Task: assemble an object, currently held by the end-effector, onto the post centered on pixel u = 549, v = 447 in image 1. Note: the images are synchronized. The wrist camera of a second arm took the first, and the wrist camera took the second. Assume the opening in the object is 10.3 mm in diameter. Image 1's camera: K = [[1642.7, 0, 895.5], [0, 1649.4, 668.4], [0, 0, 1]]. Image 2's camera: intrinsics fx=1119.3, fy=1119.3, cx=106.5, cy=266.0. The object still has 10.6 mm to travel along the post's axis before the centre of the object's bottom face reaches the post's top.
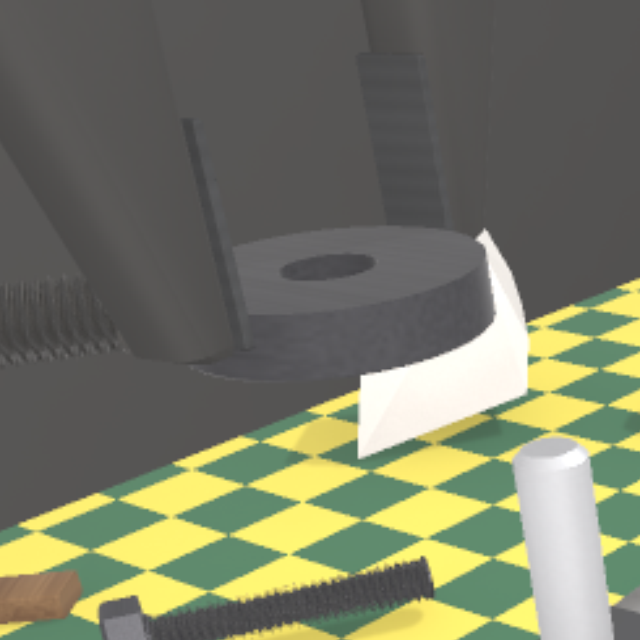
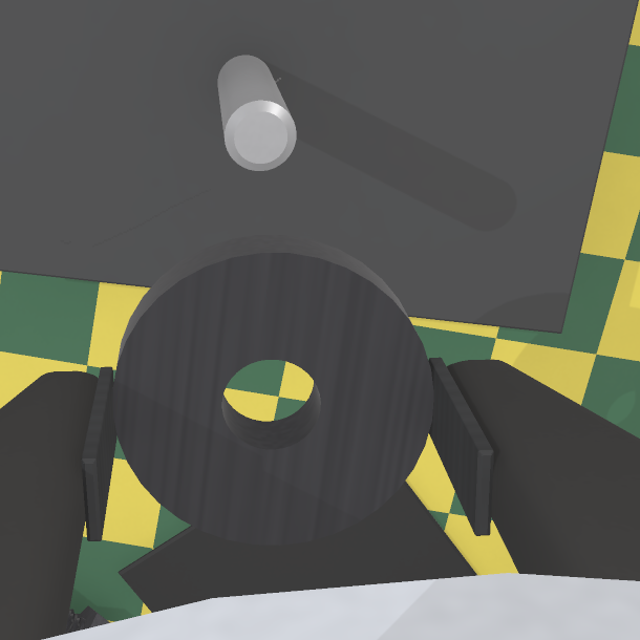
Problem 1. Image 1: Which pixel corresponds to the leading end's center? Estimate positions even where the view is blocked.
(341, 330)
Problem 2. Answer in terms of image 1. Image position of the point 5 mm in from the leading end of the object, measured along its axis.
(331, 285)
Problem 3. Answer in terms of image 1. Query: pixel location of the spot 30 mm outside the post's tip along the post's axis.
(507, 161)
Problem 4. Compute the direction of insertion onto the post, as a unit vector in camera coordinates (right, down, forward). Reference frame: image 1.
[0.03, 0.87, 0.49]
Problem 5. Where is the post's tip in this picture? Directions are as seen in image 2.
(260, 137)
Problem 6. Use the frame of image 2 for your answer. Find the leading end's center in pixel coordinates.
(267, 378)
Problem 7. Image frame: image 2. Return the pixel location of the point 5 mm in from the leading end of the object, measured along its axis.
(270, 397)
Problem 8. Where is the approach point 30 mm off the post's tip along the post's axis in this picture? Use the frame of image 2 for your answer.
(279, 202)
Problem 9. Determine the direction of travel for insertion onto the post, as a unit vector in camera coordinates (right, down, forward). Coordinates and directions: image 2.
[0.08, -0.30, 0.95]
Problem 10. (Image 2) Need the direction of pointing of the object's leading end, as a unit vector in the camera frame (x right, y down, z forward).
[0.07, -0.30, 0.95]
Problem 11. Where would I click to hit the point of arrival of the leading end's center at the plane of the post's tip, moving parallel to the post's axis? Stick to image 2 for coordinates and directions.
(261, 343)
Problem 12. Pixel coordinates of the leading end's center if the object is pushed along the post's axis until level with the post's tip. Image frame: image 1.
(360, 422)
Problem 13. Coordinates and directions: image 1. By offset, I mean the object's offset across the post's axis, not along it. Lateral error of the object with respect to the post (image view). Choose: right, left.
Left
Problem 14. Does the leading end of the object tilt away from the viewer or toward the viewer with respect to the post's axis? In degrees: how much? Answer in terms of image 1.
0 degrees
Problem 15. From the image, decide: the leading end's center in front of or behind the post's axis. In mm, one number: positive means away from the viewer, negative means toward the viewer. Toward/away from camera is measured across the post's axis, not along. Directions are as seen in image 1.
15.8
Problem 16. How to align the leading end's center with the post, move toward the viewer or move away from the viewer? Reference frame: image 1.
Toward
